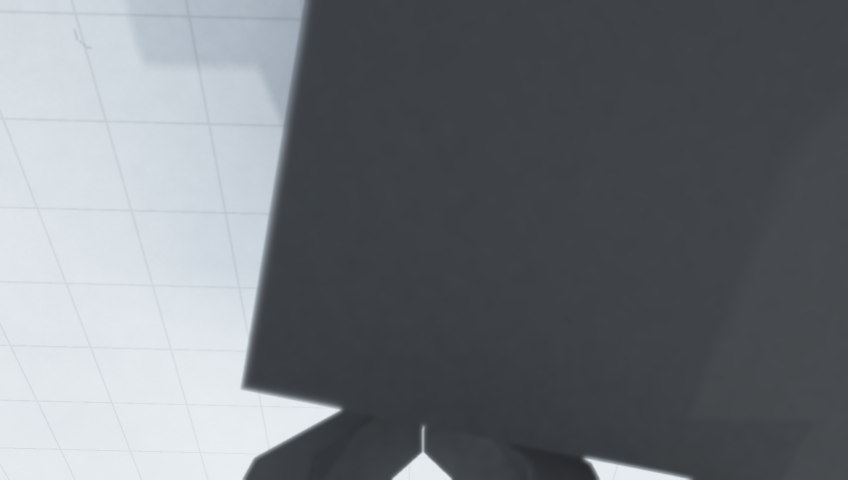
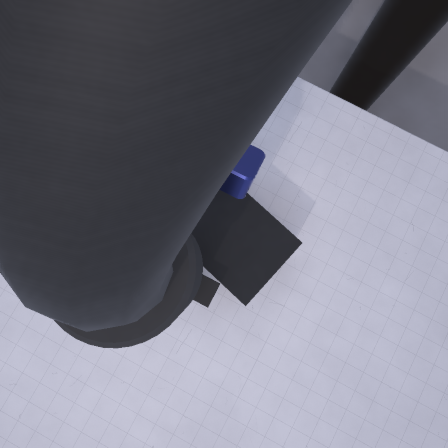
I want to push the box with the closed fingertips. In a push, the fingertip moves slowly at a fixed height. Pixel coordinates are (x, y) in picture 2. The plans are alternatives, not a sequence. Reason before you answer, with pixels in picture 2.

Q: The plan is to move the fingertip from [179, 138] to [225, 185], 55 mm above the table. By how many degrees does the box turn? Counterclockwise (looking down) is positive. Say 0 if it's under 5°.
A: Center of mass: [230, 237]
Looking along the push, its line passes 27 mm left of the center of mass.
Pushing on the left turns it clockwise.
Answer: -8

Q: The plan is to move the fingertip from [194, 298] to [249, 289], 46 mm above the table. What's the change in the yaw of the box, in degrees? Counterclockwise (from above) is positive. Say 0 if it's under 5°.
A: Center of mass: [230, 237]
Looking along the push, its line passes 51 mm right of the center of mass.
Pushing on the right turns it counterclockwise.
Answer: 20

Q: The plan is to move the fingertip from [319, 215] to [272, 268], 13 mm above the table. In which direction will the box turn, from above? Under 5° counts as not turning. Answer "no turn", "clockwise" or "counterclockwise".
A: Center of mass: [230, 237]
Looking along the push, its line passes 51 mm left of the center of mass.
Pushing on the left turns it clockwise.
Answer: clockwise

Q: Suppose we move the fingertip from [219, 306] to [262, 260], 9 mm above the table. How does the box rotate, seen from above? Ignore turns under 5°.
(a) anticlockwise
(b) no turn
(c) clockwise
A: Center of mass: [230, 237]
Looking along the push, its line passes 39 mm right of the center of mass.
Pushing on the right turns it counterclockwise.
Answer: a

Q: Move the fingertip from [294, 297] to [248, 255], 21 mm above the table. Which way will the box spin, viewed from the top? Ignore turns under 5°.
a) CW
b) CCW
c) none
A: Center of mass: [230, 237]
The line of the push goes through the center of mass.
That leaves almost no lever to turn it.
Answer: c
